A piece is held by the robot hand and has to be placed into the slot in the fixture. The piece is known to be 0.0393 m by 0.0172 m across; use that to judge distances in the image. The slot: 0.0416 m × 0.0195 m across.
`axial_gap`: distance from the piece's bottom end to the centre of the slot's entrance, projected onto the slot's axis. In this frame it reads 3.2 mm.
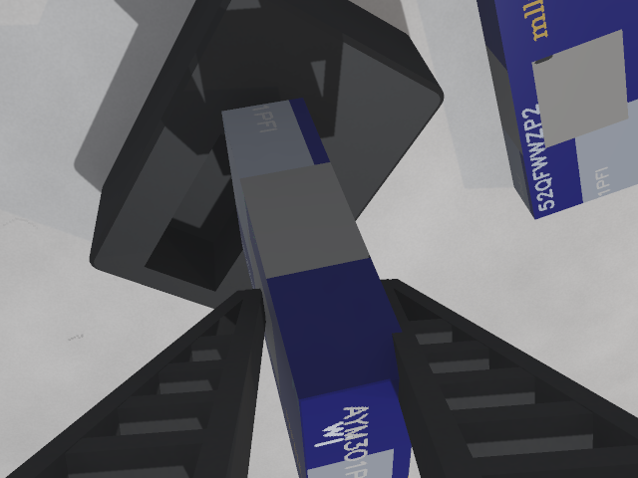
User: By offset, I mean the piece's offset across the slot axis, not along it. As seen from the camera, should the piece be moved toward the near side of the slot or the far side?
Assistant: far
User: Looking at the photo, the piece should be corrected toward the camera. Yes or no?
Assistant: No
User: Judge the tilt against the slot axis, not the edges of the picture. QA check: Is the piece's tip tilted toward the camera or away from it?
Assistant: The tip is tilted 6° toward the camera.
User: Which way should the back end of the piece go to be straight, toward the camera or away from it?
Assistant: Toward the camera, by 6°.
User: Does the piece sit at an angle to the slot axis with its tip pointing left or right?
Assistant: left
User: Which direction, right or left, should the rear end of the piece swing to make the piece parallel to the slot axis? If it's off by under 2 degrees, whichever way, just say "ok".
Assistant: left
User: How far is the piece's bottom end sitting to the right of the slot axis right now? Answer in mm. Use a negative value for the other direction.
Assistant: 13.0
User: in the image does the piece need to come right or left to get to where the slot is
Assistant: left
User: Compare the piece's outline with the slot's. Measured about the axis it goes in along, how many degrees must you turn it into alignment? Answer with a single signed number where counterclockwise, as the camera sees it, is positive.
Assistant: -35 degrees
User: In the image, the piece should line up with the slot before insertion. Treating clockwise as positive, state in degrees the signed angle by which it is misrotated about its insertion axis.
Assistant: -35°
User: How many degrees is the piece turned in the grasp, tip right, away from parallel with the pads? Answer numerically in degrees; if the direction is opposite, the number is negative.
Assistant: -11
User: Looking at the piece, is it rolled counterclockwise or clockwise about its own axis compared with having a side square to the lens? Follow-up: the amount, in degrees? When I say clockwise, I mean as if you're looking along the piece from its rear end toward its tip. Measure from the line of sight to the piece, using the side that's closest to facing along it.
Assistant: 9 degrees clockwise
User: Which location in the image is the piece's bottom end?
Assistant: [270, 177]
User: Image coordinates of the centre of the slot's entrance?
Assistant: [217, 218]
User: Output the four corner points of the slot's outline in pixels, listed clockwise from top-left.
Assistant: [220, 133], [296, 167], [215, 291], [144, 266]
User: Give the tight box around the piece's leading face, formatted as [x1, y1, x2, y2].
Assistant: [221, 97, 310, 246]
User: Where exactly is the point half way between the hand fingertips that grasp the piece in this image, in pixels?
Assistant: [318, 301]
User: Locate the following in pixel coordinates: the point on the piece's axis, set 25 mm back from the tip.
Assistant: [294, 252]
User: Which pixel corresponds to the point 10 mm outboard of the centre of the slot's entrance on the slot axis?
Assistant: [218, 244]
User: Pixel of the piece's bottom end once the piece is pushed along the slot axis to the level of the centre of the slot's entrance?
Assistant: [269, 170]
